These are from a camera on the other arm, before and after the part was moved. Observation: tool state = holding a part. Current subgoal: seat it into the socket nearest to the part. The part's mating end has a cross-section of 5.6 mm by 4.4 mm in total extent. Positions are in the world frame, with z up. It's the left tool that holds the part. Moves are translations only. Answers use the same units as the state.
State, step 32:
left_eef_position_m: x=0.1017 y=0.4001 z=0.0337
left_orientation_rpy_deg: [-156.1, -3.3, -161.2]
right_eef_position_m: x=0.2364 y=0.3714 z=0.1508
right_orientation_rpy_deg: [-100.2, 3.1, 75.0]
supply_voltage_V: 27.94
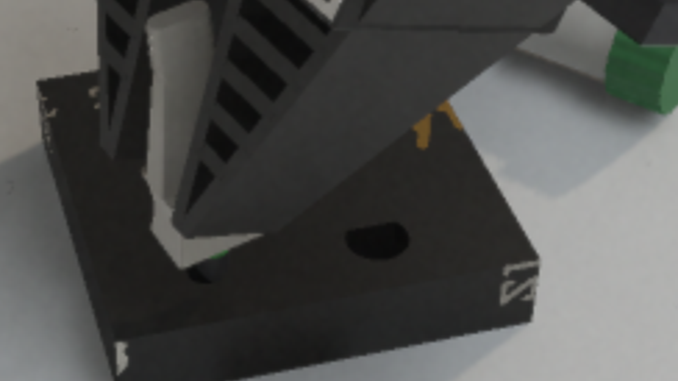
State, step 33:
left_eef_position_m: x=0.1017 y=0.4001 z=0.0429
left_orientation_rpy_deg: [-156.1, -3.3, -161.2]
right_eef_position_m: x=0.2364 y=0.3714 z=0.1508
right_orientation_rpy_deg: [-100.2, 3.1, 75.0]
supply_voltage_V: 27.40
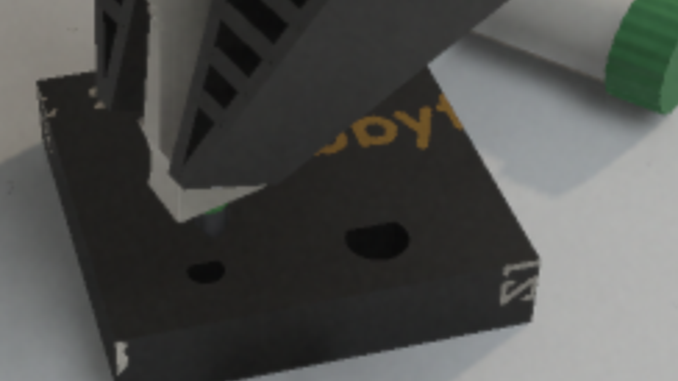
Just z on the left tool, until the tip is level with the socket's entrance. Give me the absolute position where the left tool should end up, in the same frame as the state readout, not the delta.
x=0.1017 y=0.4001 z=0.0311

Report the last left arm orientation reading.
[-156.1, -3.3, -161.2]
